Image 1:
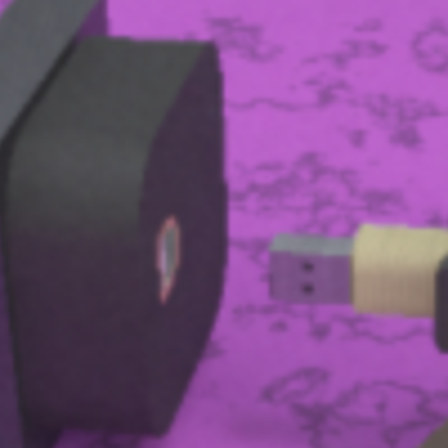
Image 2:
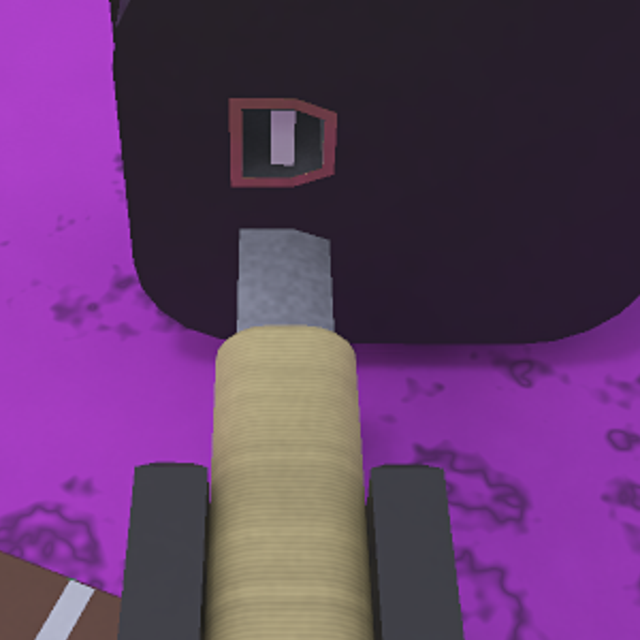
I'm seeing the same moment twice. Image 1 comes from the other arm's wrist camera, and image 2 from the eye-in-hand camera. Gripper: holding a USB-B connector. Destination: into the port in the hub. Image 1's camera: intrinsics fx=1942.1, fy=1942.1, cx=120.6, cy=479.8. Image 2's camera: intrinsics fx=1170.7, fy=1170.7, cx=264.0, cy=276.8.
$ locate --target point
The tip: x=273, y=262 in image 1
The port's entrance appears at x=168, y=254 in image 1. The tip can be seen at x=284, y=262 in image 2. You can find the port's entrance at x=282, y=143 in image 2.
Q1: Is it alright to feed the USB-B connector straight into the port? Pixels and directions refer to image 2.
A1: Yes. It's lined up and straight, so push it straight in.
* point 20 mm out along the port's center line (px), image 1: x=303, y=265
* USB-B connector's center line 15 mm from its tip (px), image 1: x=377, y=270
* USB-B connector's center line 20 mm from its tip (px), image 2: x=286, y=459
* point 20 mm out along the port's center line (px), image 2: x=284, y=301
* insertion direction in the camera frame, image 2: [0.01, -0.72, 0.70]
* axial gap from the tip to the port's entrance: 15.6 mm
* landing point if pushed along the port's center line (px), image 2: x=282, y=143
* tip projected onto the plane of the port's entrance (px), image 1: x=168, y=254
